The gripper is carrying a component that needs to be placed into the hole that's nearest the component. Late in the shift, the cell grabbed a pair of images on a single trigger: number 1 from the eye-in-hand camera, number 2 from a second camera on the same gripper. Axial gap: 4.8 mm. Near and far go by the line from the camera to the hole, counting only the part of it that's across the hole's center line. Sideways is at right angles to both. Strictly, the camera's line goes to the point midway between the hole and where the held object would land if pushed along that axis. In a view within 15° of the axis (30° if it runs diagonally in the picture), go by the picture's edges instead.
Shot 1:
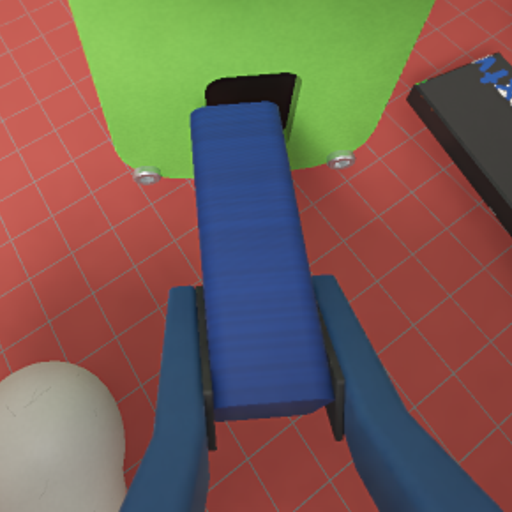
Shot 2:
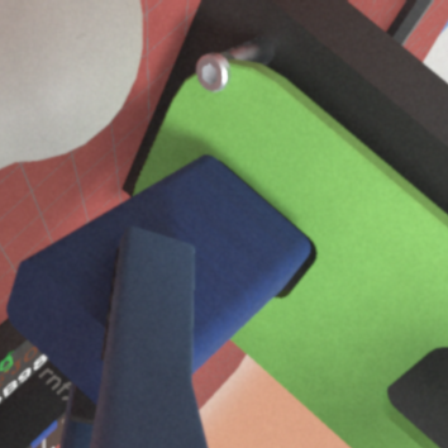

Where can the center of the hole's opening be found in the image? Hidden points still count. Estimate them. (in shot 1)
[250, 117]
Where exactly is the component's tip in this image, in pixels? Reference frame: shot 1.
[232, 142]
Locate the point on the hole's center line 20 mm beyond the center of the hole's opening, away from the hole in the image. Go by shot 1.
[266, 217]
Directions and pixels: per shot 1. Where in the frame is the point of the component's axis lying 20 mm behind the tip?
[246, 247]
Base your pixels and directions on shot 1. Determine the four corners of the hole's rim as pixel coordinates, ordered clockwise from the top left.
[204, 78], [304, 70], [287, 148], [206, 155]
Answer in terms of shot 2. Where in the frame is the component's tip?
[240, 225]
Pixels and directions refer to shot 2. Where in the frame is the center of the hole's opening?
[246, 230]
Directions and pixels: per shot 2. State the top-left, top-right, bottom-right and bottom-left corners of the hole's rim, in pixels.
[209, 150], [324, 250], [280, 305], [177, 213]
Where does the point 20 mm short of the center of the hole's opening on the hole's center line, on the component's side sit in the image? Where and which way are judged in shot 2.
[186, 277]
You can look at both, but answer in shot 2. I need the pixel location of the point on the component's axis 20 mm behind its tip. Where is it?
[177, 273]
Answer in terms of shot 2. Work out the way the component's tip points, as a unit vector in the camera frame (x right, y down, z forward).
[0.54, -0.50, 0.67]
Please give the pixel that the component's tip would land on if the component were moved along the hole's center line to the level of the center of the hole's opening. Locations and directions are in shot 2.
[253, 215]
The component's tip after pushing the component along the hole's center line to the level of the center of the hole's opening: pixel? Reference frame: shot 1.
[229, 120]
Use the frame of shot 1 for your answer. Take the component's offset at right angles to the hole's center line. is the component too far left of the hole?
yes
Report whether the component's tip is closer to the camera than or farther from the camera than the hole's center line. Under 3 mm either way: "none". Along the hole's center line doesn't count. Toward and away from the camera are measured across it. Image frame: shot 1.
none
